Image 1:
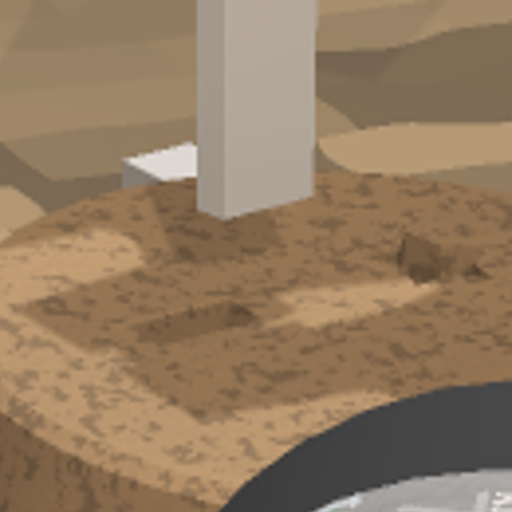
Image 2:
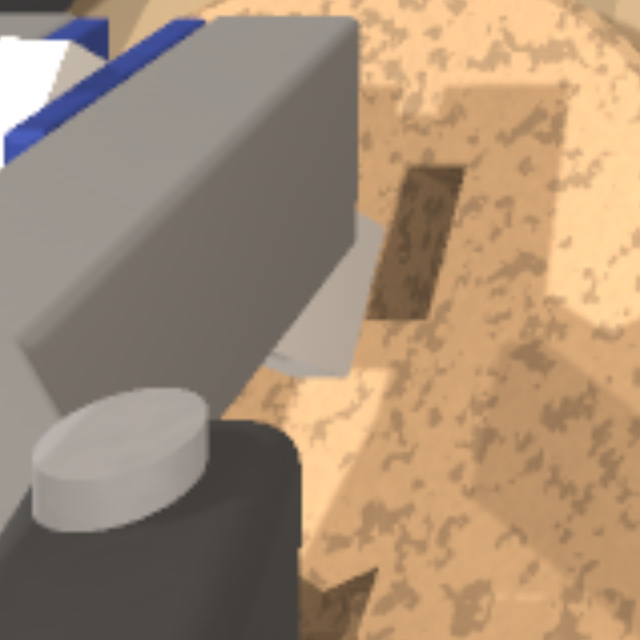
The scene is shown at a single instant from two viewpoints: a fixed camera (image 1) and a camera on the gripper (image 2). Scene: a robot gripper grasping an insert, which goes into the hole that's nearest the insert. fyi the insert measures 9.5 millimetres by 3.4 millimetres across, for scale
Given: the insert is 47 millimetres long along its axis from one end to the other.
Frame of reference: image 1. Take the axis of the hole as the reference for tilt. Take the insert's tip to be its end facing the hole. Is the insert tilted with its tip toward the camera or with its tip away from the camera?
It's tilted 4° with its tip toward the camera.
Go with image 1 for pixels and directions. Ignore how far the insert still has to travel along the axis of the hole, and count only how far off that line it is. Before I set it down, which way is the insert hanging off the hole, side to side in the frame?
Right
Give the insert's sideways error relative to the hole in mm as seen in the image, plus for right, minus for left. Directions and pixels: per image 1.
+4.1 mm
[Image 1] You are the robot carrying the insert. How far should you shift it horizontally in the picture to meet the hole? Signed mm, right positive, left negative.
-4.1 mm
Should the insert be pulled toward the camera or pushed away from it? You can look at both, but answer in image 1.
pulled
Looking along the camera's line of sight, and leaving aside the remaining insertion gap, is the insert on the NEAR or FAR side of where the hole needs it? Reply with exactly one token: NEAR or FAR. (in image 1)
FAR
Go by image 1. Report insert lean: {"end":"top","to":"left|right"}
{"end":"top","to":"left"}
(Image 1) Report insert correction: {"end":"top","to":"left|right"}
{"end":"top","to":"right"}
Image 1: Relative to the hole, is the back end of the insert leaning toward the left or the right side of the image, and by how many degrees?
Toward the left side, 4 degrees
